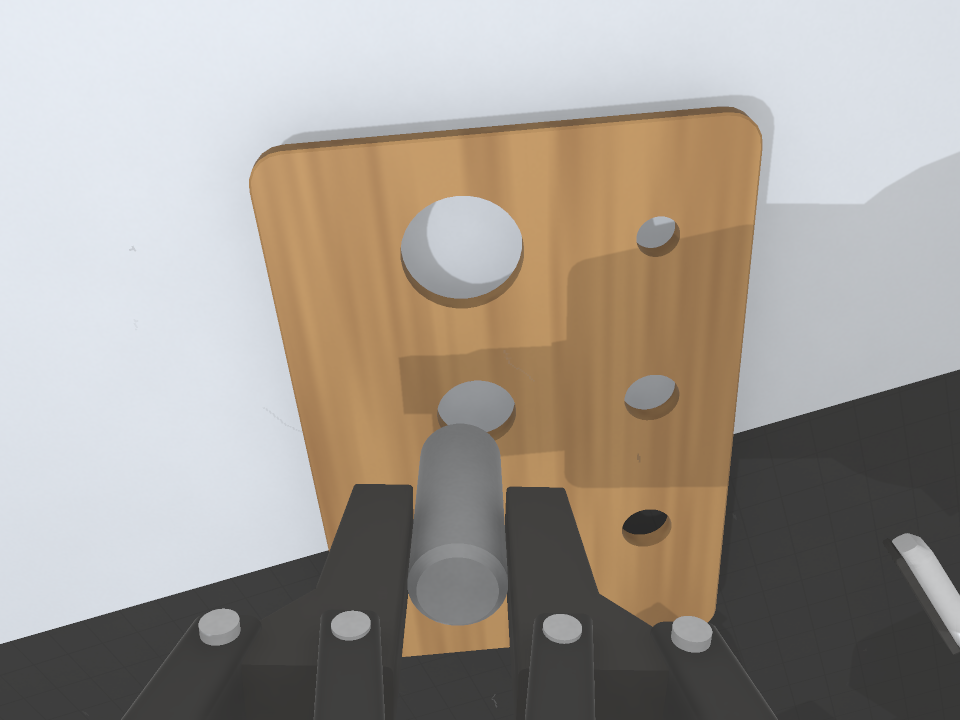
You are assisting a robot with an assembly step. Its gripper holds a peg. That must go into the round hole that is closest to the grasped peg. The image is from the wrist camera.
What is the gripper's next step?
Swing the peg's tail end 2 deg to the right and 9 deg further from the camera, pivoting on its tip. Shift the peg 4 mm to the right and 2 mm nearer to the camera. Then slide it straight in.
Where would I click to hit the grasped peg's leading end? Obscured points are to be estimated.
[460, 455]
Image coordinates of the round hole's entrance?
[476, 413]
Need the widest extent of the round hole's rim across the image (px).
79 px
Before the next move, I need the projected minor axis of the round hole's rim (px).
64 px
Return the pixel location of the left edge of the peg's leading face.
[428, 457]
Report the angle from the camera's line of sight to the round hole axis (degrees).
36 deg
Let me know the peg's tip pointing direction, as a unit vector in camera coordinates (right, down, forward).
[-0.01, -0.40, 0.92]
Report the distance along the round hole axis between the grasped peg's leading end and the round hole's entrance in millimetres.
10 mm
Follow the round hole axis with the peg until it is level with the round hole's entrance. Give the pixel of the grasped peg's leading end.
[458, 423]
